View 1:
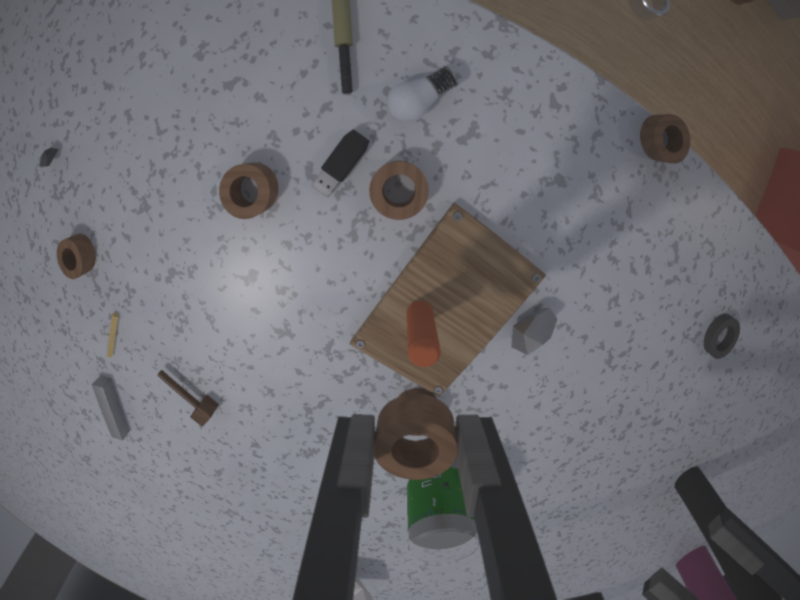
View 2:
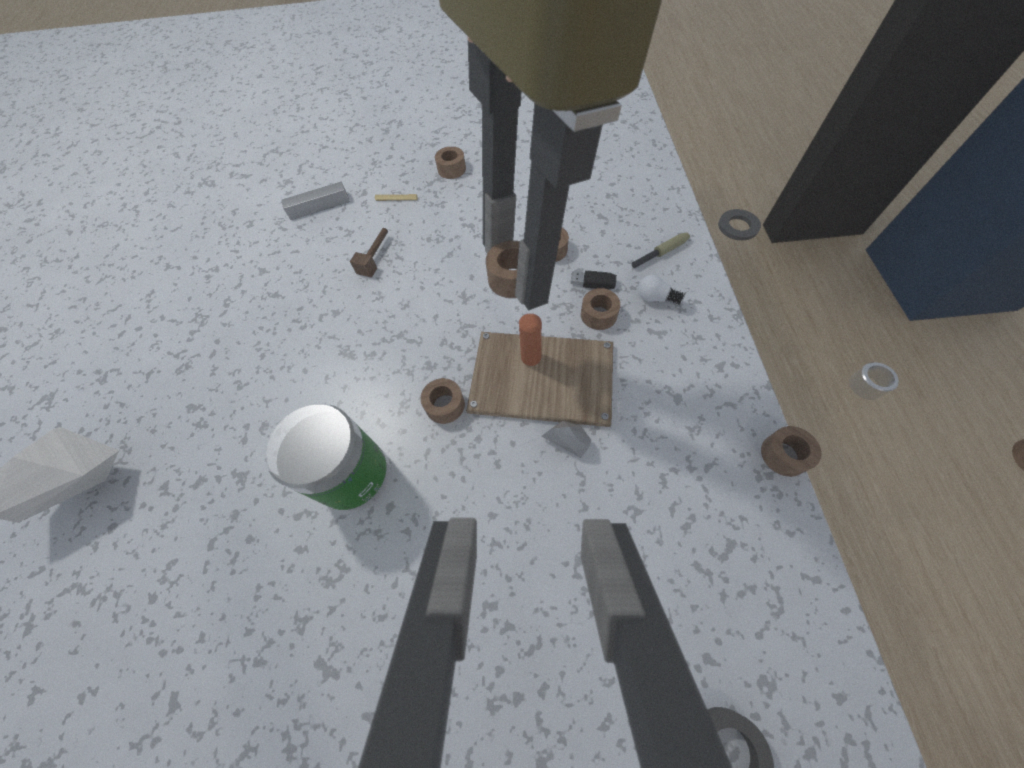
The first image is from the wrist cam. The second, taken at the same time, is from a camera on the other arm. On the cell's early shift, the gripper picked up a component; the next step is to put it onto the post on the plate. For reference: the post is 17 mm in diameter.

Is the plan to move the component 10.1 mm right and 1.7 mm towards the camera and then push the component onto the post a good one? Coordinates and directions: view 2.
Not yet. Swing the component's back end 3.2° towards the camera, pivoting on its leading end. Then make that move, and slide it straight on.
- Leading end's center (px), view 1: (415, 424)
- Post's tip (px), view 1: (424, 355)
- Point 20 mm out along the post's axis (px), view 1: (427, 377)
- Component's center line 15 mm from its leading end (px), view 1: (415, 448)
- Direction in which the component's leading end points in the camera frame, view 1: [0.04, -0.36, 0.93]
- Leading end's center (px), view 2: (513, 279)
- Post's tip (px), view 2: (530, 321)
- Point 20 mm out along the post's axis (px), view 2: (529, 303)
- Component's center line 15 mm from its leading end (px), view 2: (512, 261)
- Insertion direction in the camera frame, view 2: [0.05, 0.46, 0.89]
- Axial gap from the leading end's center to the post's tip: 43.7 mm
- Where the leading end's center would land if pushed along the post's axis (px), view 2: (516, 319)
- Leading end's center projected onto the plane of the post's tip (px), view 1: (412, 368)
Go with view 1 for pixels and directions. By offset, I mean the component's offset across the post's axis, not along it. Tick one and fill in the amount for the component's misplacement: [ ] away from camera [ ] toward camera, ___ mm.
Away from camera, 7.7 mm
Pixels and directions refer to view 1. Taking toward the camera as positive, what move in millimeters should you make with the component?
7.7 mm
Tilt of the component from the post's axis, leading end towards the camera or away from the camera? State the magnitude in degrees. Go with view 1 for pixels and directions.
Away, 2.1°
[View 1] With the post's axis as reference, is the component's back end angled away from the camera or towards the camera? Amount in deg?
Towards, 2.1°
